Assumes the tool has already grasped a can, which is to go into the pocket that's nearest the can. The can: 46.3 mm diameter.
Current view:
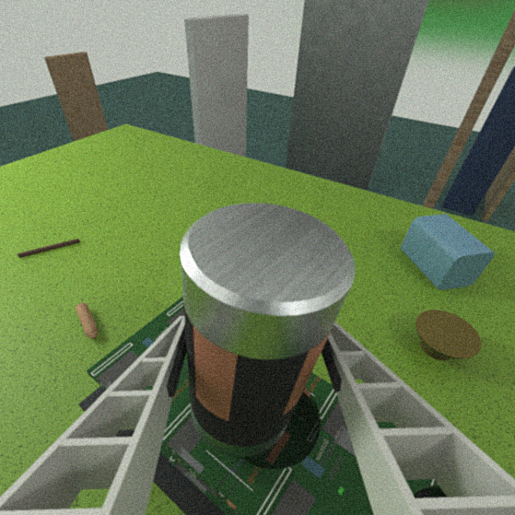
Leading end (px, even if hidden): [240, 406]
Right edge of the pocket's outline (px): [320, 421]
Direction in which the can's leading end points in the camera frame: [-0.10, 0.70, 0.71]
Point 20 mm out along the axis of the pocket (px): [274, 396]
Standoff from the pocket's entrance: 8.0 mm
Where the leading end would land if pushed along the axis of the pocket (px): [240, 413]
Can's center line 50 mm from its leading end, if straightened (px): [241, 344]
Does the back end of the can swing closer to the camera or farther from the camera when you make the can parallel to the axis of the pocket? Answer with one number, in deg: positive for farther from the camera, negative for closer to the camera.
-1
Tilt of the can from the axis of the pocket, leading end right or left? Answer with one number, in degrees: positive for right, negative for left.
-4
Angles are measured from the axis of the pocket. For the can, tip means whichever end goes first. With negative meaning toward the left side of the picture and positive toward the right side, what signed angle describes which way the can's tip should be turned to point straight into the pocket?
+4°
